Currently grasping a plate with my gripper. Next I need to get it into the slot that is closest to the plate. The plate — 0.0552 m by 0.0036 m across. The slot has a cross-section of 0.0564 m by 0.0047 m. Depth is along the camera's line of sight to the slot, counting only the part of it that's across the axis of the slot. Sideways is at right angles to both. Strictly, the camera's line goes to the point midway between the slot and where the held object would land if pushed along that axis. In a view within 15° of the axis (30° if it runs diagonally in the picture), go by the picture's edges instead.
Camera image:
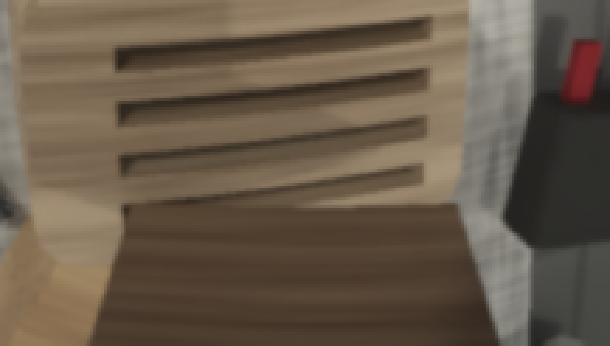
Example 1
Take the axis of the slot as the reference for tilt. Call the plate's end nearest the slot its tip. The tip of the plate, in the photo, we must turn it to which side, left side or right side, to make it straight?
left

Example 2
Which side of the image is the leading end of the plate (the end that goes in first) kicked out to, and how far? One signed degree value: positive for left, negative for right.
-16°

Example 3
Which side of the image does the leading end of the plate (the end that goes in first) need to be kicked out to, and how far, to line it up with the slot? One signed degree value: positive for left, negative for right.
16°

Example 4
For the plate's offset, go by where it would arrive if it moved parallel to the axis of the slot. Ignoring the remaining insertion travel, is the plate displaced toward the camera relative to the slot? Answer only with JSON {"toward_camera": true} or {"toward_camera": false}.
{"toward_camera": true}

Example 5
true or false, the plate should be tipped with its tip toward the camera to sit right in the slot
true

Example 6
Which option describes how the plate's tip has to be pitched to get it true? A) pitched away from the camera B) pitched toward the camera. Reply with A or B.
B
